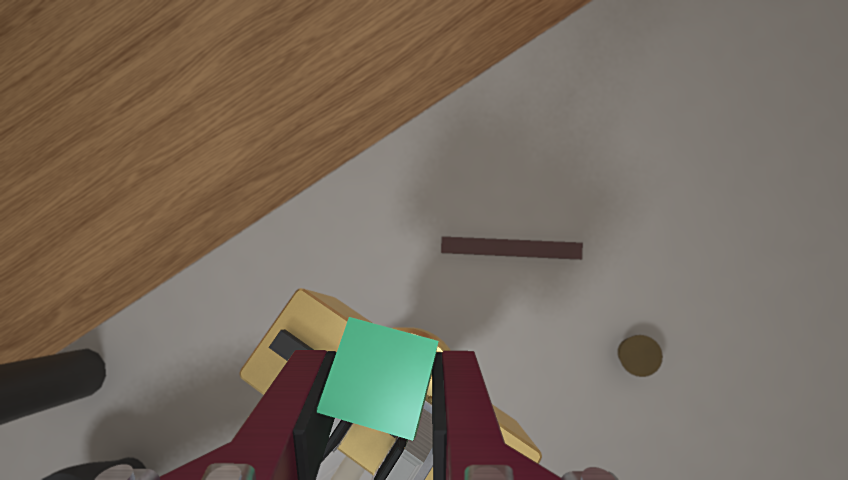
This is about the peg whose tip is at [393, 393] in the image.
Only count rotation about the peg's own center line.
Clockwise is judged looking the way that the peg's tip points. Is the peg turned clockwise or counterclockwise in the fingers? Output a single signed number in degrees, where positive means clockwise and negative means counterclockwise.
15
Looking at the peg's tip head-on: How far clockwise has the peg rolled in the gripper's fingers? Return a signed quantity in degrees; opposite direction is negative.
-15
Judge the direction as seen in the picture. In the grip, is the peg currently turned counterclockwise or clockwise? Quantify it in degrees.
Clockwise, 15°
